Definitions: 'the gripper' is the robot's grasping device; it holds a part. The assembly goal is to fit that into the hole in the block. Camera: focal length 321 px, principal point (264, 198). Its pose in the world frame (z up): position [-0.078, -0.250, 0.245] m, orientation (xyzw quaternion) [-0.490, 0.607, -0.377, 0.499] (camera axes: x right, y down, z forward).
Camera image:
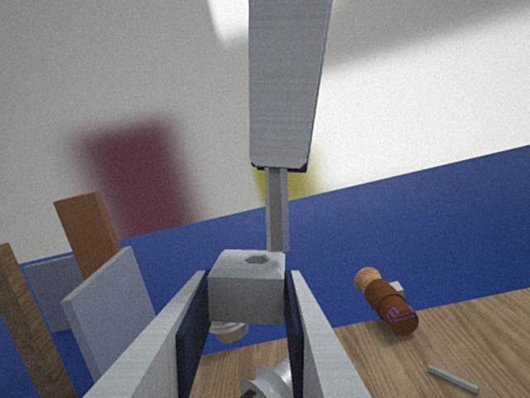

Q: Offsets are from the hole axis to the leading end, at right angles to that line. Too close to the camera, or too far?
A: Too close.

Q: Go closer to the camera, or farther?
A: Farther.

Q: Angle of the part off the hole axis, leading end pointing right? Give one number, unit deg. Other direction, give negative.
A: 2

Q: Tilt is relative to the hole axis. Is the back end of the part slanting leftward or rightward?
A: It slants leftward.

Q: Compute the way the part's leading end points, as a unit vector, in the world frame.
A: [-0.28, 0.21, -0.94]

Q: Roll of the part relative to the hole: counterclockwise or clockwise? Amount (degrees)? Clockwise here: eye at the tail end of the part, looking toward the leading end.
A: 5° clockwise

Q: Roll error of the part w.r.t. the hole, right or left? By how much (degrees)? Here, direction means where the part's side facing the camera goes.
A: 5° left

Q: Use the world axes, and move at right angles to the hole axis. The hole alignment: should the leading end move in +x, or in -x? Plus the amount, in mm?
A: 3.0 mm +x

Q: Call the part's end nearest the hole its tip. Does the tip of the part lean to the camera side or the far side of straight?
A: It leans to the camera side, by 16°.

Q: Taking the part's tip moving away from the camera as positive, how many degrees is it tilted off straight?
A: -16°

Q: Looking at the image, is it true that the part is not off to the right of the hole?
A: No

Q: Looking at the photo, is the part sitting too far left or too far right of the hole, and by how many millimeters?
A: Too far right, 6.5 mm

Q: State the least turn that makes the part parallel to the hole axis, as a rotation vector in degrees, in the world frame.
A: [1, -15, -4]

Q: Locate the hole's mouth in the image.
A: (256, 258)

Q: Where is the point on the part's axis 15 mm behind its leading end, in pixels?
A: (276, 200)

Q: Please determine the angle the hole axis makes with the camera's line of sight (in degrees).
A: 68

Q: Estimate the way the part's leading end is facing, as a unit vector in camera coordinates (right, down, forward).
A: [0.03, 1.00, -0.07]

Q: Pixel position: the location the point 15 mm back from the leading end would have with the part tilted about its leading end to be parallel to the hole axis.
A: (278, 201)

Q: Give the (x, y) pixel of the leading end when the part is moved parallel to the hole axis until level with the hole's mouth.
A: (278, 262)
